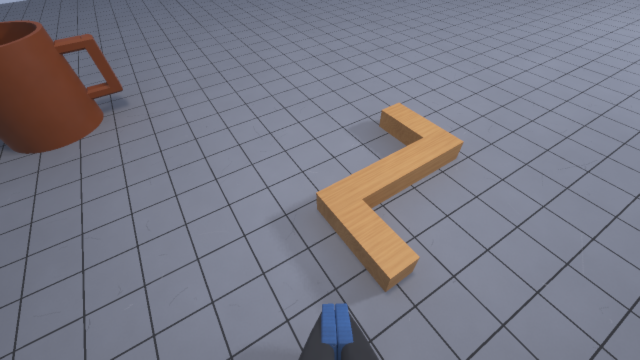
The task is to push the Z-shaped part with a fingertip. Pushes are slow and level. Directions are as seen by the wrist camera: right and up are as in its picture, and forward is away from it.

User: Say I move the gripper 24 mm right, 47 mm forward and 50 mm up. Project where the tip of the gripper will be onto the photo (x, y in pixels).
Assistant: (368, 203)

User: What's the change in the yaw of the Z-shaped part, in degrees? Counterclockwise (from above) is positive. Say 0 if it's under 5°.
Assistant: 0
